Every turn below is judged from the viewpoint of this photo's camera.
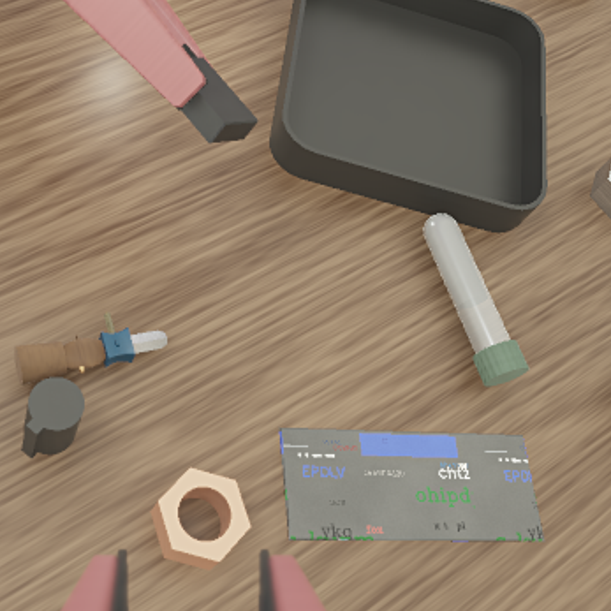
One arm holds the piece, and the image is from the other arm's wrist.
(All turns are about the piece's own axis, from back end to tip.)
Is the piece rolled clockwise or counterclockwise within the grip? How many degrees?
counterclockwise, 19°
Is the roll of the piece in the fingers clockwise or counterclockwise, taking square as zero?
counterclockwise
